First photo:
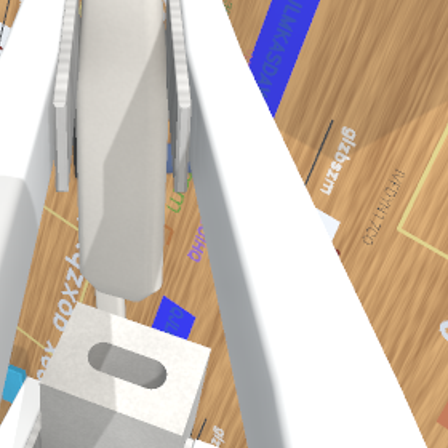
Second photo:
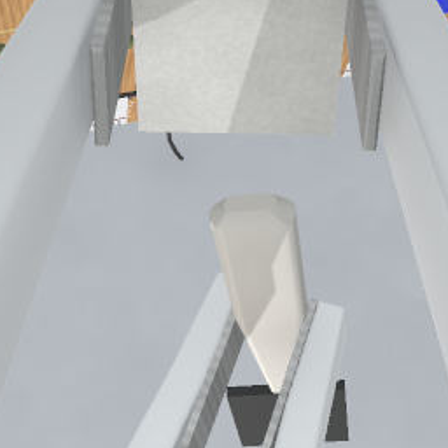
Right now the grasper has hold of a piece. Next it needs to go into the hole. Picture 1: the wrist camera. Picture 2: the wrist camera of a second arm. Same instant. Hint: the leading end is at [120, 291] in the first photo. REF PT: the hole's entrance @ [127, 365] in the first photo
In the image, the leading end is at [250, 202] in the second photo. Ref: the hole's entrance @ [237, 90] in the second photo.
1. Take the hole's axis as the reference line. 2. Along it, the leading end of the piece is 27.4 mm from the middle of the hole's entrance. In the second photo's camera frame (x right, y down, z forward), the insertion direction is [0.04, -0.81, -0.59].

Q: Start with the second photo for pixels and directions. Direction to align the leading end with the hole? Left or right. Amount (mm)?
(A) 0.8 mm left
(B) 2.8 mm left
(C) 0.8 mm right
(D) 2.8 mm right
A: B
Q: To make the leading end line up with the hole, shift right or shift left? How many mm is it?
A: Left, 2.8 mm
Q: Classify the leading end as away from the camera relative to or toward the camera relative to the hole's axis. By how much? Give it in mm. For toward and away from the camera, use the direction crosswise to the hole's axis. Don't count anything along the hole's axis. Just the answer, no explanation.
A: Toward, 0.2 mm
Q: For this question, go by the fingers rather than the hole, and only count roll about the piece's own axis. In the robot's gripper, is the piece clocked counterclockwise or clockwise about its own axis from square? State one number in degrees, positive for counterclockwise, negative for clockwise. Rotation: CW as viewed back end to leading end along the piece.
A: -20.6
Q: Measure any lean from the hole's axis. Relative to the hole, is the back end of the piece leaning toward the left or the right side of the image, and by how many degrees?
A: Toward the right side, 6.7 degrees
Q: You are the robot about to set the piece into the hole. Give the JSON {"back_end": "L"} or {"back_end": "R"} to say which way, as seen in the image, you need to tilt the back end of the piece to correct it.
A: {"back_end": "L"}
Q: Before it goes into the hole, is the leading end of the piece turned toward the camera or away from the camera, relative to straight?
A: toward
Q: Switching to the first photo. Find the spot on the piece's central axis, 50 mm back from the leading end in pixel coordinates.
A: [121, 66]
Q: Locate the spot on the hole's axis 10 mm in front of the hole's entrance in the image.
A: [129, 341]
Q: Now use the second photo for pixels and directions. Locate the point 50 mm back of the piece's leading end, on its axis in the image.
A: [271, 316]
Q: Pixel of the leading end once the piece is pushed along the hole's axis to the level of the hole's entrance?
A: [254, 91]
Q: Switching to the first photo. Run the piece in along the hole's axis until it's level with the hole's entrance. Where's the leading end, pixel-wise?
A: [114, 361]
